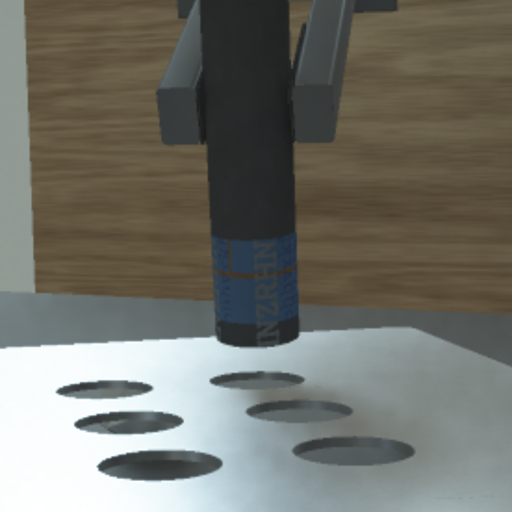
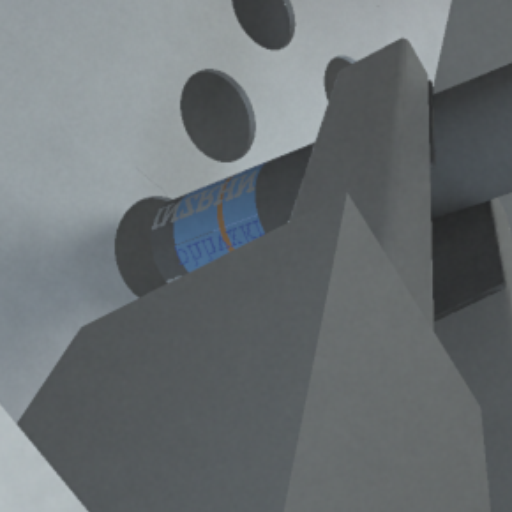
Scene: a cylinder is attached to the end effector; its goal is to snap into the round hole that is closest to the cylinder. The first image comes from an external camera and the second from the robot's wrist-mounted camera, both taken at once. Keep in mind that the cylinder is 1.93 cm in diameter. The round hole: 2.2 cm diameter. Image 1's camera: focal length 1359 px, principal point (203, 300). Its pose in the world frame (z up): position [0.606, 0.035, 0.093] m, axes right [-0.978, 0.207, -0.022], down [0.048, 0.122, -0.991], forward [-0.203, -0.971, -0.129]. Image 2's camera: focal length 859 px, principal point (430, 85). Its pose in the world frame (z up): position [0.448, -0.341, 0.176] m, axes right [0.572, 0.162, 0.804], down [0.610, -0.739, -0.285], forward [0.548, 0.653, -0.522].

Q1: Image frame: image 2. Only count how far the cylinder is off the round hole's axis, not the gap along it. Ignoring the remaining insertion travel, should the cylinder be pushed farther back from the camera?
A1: Yes.
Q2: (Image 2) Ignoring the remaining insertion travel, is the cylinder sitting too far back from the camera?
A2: No.
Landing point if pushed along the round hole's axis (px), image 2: (155, 256)
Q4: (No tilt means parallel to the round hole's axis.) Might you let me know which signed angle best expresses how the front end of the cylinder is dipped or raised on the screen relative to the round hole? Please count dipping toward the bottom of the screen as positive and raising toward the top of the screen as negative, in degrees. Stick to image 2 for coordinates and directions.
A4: +3°
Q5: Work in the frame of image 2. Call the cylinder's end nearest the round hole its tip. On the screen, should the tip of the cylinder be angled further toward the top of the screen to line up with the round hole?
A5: Yes
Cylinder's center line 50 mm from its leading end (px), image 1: (248, 118)
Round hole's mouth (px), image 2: (162, 250)
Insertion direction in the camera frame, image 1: [0.02, 0.99, 0.13]
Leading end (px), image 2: (189, 247)
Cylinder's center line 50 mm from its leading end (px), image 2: (409, 165)
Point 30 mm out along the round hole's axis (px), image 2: (269, 219)
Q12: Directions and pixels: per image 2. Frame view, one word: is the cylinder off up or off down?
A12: down
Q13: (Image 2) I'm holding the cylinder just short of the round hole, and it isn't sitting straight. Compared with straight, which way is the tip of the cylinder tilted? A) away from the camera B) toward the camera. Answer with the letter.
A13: B
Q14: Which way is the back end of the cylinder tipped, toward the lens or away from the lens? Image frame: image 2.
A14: Away from the lens
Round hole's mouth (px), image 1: (257, 380)
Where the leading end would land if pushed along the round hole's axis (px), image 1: (258, 378)
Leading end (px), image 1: (257, 335)
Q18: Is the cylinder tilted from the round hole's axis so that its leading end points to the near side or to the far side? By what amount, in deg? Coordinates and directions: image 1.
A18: Far side, 8°
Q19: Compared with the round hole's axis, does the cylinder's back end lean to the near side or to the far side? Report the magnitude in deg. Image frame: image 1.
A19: Near side, 8°
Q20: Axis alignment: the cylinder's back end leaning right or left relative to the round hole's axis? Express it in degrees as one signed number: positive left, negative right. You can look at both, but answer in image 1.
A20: 1
